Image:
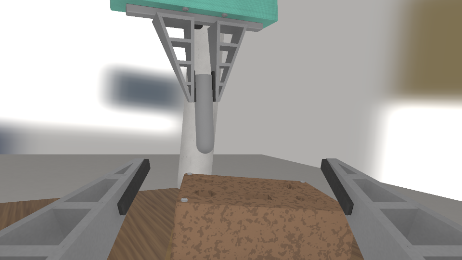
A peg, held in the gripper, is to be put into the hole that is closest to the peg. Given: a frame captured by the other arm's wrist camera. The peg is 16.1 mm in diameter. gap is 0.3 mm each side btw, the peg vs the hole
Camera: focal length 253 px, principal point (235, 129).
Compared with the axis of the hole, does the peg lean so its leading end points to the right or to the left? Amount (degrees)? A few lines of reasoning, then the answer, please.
Leading end at (205, 153)
50 mm back along its center line: (203, 98)
If it were straight, that would be at (210, 98)
The difference has a component of 7.4 px to the left
At about 1.12 px/mm, that's 7.4 / 1.12 = 6.6 mm
Its tail end leans asin(6.6 / 50) = 8° that way, so its leading end points to the right
So: right, 8°
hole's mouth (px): (204, 180)
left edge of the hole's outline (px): (195, 179)
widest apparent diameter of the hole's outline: 18 px
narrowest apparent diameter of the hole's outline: 4 px
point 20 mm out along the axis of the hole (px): (206, 159)
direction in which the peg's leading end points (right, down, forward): [0.03, 1.00, 0.09]
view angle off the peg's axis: 80°
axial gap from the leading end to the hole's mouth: 25.7 mm
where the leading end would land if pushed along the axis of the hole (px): (202, 181)
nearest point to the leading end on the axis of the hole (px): (207, 152)
